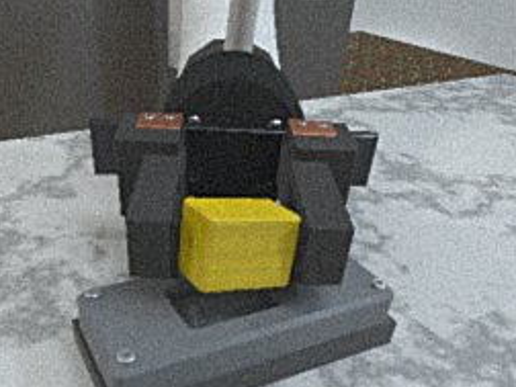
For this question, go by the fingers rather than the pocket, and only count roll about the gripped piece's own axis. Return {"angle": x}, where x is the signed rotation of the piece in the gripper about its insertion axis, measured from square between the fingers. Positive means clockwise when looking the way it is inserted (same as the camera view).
{"angle": -27}
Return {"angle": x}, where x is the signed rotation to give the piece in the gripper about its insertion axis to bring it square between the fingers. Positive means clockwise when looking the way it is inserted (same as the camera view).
{"angle": 27}
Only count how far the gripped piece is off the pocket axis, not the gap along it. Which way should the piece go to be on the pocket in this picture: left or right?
left
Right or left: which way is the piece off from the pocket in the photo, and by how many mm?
Right, 2.5 mm
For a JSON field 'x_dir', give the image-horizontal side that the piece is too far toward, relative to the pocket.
right
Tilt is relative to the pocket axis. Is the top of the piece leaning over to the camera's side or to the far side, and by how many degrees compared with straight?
To the far side, 11 degrees.
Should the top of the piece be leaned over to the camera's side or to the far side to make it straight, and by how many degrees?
To the camera's side, 11 degrees.
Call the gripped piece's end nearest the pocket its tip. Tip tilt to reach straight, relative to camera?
11° away from the camera.
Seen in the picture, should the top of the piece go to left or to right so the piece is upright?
left
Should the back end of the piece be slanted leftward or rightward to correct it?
It should be slanted leftward.
